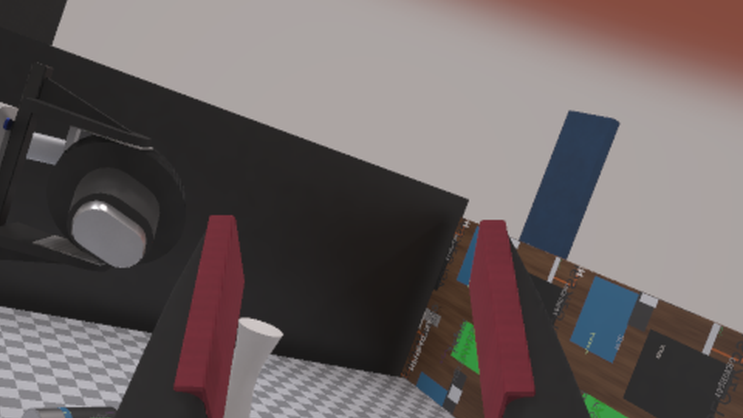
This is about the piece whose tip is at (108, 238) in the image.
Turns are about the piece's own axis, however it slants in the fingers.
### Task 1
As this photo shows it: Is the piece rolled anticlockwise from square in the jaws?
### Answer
no
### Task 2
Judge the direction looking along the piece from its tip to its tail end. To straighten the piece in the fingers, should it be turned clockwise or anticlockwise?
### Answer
anticlockwise
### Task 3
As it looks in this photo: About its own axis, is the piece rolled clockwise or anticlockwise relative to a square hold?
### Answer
clockwise
